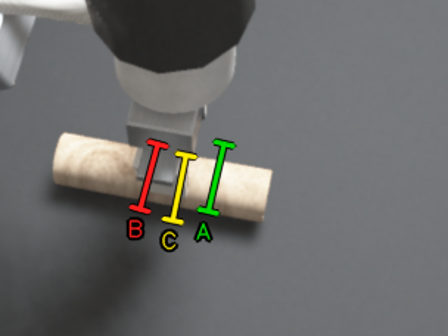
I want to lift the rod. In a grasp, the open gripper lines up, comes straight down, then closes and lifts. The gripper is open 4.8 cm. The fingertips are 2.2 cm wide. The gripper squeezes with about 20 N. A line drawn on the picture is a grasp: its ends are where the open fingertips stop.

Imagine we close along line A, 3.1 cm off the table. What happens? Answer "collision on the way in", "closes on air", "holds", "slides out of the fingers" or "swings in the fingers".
slides out of the fingers
